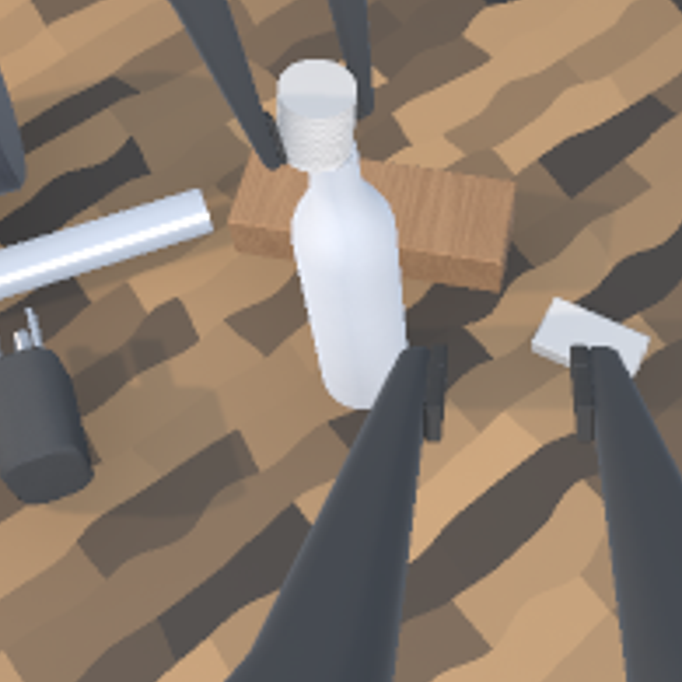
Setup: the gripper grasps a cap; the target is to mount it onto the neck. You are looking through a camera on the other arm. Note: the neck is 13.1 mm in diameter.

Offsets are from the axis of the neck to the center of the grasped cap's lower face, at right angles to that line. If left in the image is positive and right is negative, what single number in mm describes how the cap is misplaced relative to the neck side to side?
+3.6 mm
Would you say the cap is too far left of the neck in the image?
Yes
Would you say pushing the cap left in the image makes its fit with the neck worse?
Yes
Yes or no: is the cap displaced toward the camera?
Yes
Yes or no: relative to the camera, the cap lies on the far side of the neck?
No
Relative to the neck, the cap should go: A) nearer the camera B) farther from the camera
B
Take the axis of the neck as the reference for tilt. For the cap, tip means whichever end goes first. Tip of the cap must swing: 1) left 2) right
2
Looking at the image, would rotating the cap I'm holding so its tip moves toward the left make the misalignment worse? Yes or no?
Yes
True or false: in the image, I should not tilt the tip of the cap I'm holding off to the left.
True
